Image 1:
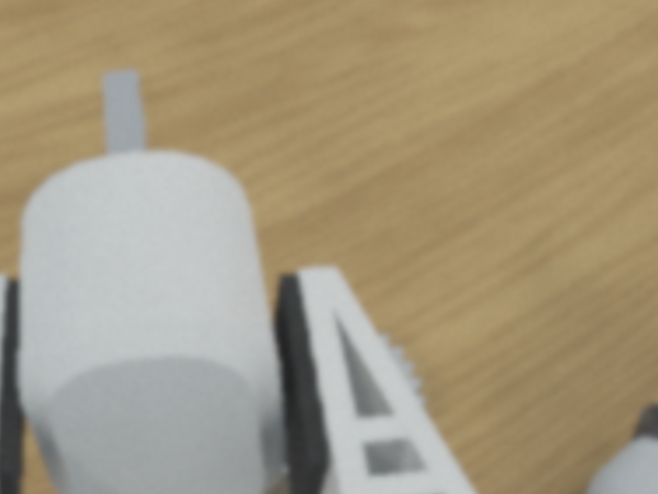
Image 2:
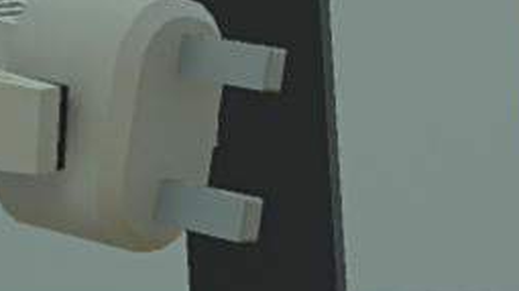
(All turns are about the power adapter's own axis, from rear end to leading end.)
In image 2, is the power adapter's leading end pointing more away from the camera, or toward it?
toward
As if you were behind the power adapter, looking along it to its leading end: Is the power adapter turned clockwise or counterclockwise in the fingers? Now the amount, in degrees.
counterclockwise, 9°
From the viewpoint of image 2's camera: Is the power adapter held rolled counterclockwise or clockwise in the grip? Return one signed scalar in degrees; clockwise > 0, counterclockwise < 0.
9
